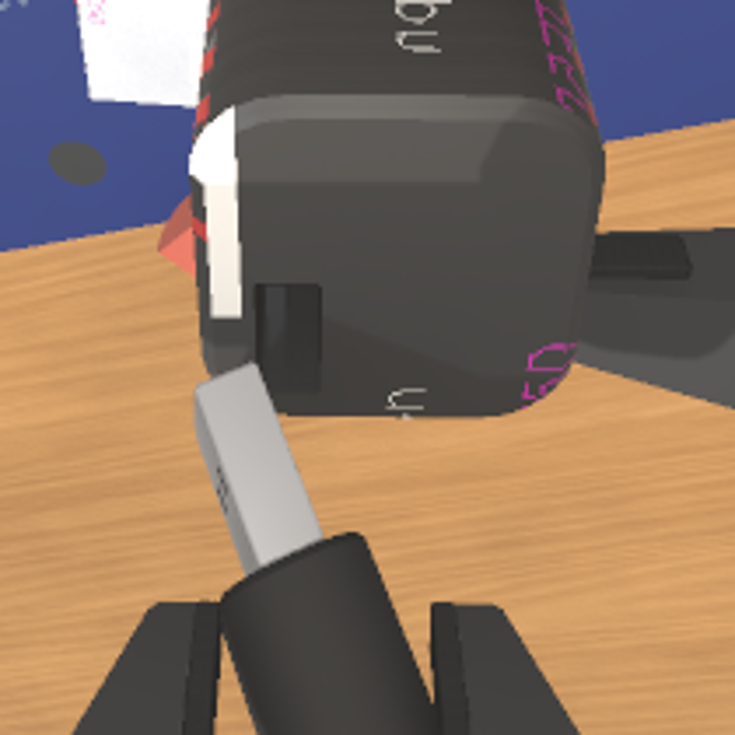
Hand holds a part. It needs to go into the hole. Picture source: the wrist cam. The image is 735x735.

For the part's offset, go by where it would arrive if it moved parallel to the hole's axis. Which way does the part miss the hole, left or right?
left

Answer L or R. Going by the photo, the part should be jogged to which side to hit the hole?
R

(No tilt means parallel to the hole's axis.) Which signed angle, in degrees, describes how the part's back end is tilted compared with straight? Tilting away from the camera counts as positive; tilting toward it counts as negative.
+21°

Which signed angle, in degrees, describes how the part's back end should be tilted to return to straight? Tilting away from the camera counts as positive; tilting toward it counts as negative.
-21°

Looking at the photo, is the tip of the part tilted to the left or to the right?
To the left.

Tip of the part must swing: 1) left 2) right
2

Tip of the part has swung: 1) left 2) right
1

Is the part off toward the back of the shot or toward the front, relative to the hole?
Toward the back
